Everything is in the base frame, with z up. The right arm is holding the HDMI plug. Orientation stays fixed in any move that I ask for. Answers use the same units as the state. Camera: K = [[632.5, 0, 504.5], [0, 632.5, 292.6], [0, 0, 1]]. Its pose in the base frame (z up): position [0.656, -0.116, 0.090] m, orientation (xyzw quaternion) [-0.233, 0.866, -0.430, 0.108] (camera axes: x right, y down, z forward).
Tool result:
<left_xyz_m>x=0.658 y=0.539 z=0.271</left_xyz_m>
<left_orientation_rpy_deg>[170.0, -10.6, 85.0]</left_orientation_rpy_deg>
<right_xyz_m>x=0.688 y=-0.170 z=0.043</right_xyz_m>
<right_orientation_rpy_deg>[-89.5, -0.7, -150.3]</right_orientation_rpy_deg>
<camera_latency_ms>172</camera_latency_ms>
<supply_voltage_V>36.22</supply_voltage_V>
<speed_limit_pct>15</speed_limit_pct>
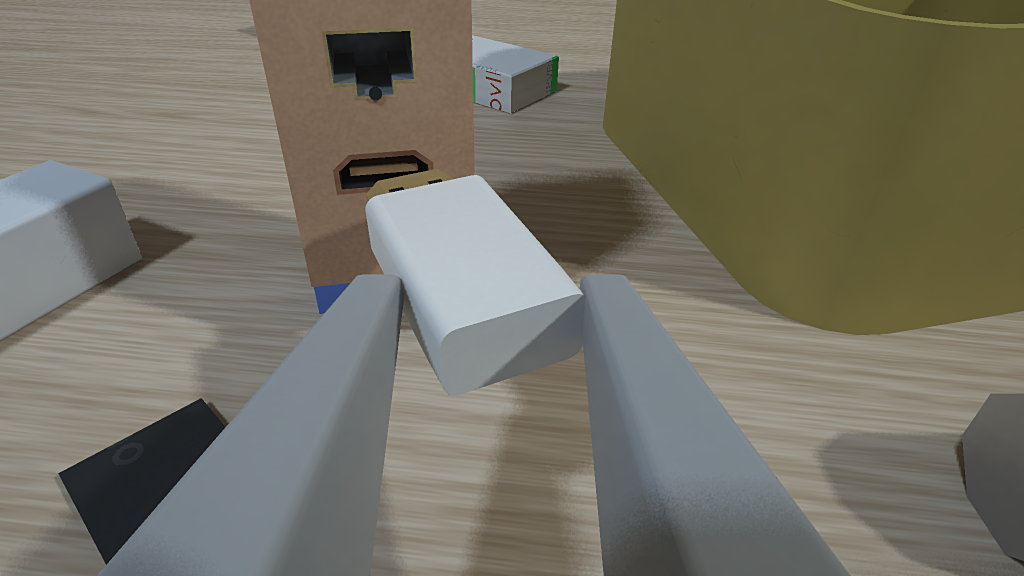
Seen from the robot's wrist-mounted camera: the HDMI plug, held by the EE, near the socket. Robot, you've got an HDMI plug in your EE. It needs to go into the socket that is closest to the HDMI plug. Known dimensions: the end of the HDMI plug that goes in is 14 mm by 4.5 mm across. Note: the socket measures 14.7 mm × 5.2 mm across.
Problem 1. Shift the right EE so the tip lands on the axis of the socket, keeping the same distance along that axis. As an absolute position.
x=0.691 y=-0.168 z=0.042
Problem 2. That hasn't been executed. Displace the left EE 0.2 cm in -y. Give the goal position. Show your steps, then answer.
Now at x=0.658 y=0.539 z=0.271
Move by x=0.000 y=-0.002 z=0.000
x: 0.658 + 0.000 = 0.658
y: 0.539 - 0.002 = 0.537
z: 0.271 + 0.000 = 0.271
Final answer: x=0.658 y=0.537 z=0.271
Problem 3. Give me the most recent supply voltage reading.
36.22 V
